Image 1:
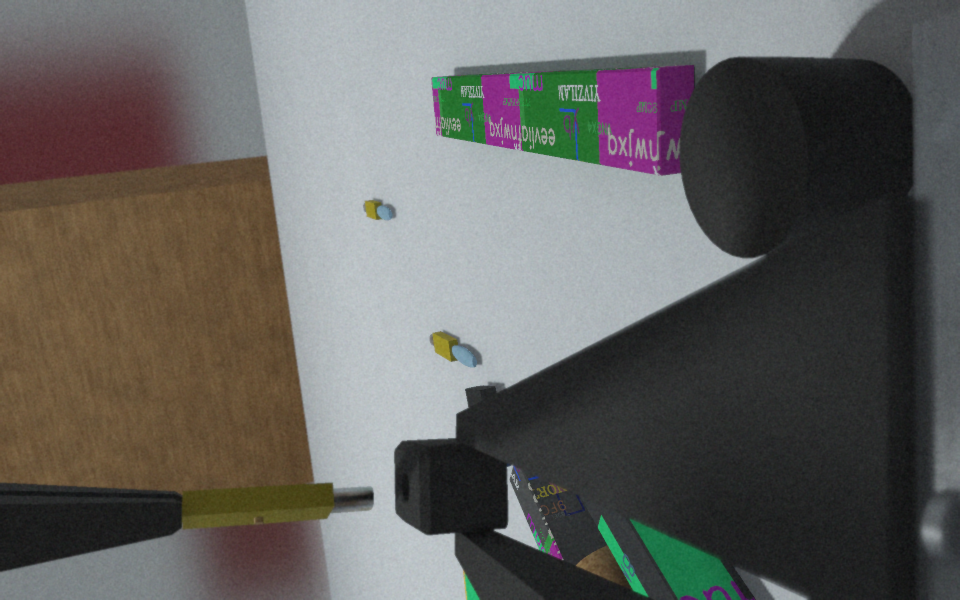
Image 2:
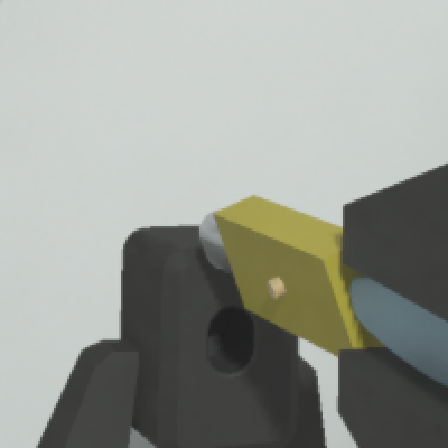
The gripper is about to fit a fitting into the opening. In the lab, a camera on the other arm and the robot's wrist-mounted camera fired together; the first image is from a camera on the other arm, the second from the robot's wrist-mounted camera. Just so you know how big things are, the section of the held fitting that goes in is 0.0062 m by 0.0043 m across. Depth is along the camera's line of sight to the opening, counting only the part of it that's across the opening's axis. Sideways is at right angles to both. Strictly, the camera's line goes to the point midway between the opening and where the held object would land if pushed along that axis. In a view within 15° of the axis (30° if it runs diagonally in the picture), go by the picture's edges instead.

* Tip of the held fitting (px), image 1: (371, 498)
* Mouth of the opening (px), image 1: (404, 487)
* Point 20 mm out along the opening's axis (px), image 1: (296, 494)
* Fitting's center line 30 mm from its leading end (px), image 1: (212, 508)
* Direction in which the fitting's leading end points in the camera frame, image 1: [0.95, 0.02, 0.32]
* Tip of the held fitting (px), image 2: (220, 238)
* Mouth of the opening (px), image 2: (232, 341)
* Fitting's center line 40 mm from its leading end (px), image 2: (388, 313)
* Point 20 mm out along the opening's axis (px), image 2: (304, 384)
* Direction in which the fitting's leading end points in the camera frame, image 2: [-0.43, -0.01, 0.90]
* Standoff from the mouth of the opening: 4.0 mm
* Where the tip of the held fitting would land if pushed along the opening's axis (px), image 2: (207, 232)
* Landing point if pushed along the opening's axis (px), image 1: (391, 496)
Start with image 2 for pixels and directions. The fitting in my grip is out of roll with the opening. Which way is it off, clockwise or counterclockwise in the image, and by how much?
Counterclockwise, by 21°.
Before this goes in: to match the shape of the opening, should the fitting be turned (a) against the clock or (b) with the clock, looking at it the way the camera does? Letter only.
b
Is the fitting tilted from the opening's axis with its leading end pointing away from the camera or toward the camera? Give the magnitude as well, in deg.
0 degrees
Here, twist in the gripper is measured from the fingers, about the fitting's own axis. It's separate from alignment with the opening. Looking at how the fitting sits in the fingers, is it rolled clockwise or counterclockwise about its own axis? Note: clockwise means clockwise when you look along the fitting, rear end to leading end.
Counterclockwise
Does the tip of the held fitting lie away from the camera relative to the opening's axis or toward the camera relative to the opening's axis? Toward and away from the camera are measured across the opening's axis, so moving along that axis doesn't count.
Toward
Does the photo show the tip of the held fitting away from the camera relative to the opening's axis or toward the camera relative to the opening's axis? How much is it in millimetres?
Toward, 8.2 mm
